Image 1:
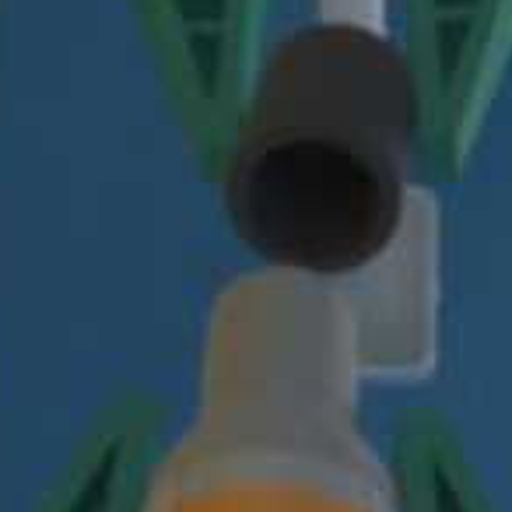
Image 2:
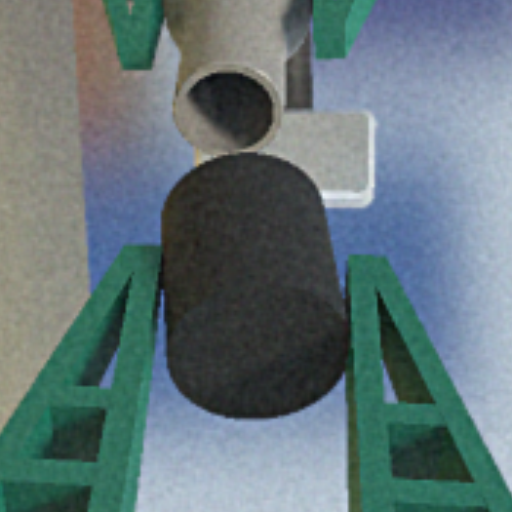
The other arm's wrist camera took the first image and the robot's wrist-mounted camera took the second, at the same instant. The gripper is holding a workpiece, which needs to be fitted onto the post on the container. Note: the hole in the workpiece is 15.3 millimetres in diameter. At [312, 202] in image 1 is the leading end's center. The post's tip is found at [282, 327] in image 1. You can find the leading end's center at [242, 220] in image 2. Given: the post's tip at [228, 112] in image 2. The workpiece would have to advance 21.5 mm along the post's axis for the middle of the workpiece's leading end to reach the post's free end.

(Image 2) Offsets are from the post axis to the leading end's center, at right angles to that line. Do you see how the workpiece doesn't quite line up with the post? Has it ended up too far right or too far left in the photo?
It's ended up too far right.
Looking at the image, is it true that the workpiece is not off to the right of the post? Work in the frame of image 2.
No
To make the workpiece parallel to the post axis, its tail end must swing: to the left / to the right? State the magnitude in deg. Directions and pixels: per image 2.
6° left
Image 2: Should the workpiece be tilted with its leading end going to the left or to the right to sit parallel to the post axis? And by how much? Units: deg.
6° right
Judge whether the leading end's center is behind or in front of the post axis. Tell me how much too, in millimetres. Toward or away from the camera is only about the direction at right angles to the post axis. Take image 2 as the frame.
1.6 mm behind
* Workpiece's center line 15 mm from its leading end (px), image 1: [328, 135]
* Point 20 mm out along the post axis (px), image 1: [287, 224]
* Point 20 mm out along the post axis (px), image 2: [220, 200]
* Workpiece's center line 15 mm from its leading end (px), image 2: [252, 301]
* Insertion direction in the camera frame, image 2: [0.06, -0.67, 0.74]
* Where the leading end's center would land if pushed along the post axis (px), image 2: [249, 124]
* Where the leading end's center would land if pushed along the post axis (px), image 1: [309, 312]
